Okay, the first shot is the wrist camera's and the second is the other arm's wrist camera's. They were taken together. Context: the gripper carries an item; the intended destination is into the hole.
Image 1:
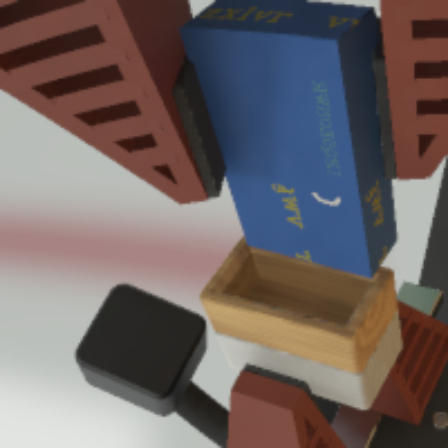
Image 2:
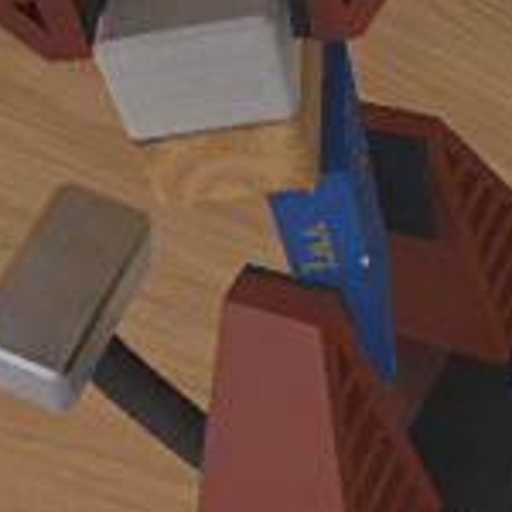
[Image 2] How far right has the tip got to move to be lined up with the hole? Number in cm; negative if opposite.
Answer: -0.6
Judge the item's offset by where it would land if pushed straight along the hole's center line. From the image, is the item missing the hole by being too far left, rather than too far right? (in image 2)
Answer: No
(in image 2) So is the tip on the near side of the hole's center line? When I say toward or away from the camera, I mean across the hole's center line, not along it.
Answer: No
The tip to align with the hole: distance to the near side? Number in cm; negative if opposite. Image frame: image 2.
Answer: 0.2
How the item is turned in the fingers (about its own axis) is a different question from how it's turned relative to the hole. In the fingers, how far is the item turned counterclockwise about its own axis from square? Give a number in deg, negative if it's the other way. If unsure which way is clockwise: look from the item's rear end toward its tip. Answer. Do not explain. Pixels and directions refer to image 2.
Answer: -26.1
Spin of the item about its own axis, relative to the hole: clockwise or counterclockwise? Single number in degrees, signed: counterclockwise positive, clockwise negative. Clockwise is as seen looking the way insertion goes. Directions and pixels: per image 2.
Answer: -1.4
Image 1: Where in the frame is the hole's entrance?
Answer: (293, 281)
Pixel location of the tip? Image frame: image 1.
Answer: (321, 242)
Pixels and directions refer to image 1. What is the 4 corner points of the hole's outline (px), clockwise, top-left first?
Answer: (249, 247), (371, 276), (343, 321), (219, 287)
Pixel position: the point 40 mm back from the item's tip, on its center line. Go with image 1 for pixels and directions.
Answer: (281, 51)
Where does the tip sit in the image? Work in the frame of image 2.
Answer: (305, 104)
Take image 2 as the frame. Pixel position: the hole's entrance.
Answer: (247, 97)
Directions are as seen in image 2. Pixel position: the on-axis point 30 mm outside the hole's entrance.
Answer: (296, 251)
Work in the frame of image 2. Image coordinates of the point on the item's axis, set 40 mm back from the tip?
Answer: (354, 292)
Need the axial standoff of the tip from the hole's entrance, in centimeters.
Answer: 0.6 cm
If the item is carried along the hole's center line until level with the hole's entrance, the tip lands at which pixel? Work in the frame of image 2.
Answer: (296, 69)
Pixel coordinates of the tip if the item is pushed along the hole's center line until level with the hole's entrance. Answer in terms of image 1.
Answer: (326, 264)
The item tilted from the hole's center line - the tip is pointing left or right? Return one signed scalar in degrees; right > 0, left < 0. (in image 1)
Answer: 0.0
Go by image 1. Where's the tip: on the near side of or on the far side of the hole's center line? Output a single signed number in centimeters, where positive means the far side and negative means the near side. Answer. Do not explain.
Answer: 0.2
